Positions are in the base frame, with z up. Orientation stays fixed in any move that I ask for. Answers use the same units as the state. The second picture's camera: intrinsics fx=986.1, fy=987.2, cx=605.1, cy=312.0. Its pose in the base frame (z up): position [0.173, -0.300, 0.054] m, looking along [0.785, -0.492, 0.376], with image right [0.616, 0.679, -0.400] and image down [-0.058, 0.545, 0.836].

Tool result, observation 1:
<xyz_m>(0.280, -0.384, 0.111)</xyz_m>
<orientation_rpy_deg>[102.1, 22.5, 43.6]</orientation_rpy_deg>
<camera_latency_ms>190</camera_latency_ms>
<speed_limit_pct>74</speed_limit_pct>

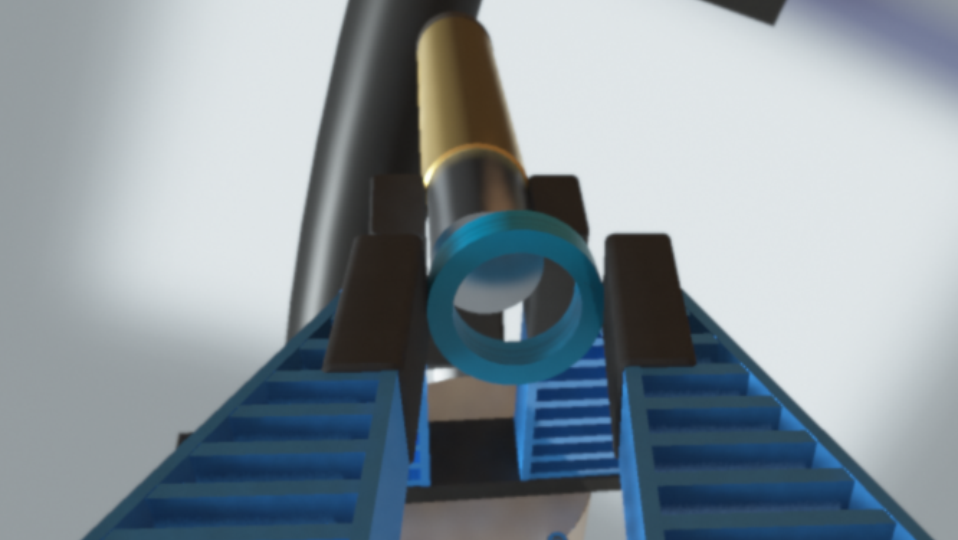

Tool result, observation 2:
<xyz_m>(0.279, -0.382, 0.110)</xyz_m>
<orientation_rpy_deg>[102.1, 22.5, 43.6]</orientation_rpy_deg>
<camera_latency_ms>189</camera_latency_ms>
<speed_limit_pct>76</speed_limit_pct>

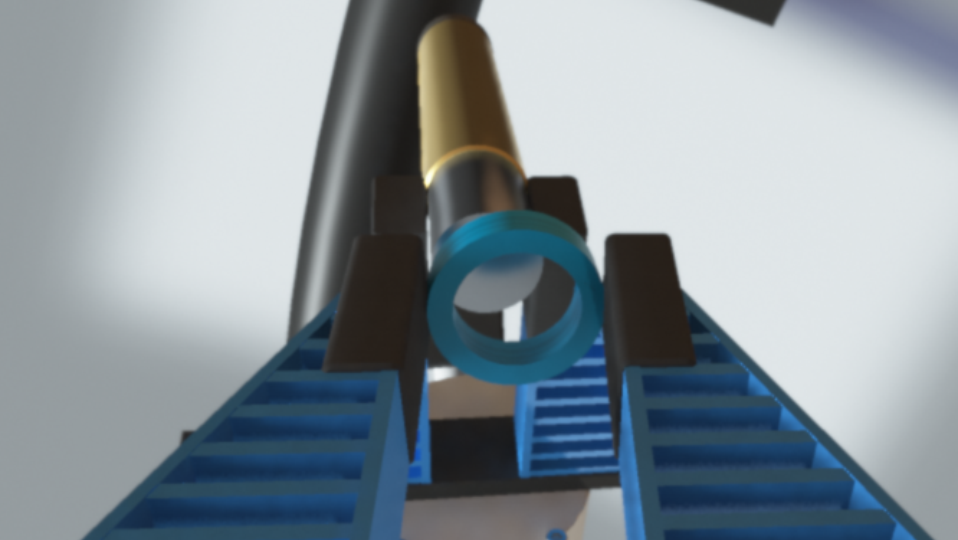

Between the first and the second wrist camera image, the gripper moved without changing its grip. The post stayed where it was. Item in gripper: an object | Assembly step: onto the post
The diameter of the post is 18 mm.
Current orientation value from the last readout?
[102.1, 22.5, 43.6]
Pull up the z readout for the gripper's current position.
0.110 m
